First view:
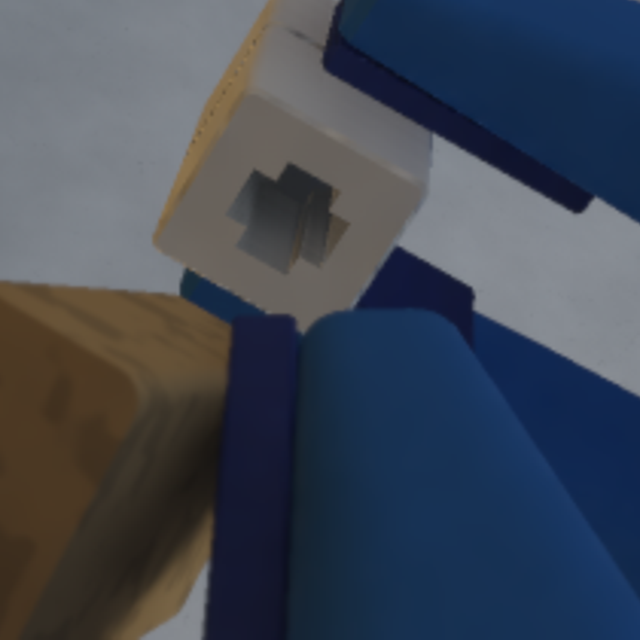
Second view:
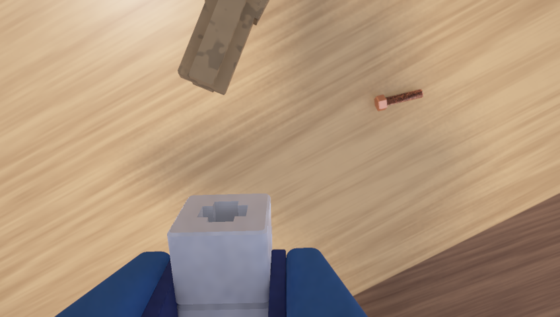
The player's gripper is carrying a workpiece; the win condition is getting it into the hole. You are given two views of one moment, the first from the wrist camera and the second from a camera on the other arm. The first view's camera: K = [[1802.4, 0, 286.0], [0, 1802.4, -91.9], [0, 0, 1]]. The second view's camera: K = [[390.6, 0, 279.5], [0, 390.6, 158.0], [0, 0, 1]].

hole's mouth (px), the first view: (287, 219)
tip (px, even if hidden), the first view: (292, 420)
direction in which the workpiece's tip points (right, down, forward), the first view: [0.19, 0.22, 0.96]
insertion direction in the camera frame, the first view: [0.11, -0.29, 0.95]
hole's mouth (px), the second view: (223, 211)
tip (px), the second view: (201, 84)
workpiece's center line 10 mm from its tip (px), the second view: (228, 16)
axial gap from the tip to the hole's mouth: 20.3 mm
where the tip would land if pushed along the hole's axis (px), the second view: (214, 221)
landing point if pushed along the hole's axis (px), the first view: (325, 253)
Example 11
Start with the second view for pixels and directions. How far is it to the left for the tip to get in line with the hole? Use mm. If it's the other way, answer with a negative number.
-1.5
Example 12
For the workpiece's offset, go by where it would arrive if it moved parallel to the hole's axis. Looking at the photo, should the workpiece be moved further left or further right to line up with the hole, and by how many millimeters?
Further right, 1.5 mm
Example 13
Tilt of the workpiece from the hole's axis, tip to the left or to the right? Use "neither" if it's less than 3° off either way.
left
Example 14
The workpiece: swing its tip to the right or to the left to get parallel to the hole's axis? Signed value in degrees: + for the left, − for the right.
-26
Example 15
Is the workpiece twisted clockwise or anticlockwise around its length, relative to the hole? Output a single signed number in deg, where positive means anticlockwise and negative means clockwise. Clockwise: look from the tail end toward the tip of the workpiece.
6
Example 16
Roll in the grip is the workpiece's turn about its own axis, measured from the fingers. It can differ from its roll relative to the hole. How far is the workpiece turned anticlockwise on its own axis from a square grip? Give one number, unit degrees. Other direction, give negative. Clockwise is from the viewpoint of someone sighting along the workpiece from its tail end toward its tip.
-29
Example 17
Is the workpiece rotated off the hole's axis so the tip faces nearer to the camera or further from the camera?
nearer
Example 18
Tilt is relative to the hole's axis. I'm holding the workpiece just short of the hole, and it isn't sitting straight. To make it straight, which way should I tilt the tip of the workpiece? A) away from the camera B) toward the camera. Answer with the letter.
A
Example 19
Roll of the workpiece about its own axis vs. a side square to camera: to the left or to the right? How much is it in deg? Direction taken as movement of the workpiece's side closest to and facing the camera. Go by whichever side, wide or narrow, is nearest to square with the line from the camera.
left, 7°
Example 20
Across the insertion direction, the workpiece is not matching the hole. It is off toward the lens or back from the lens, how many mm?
Toward the lens, 3.2 mm.
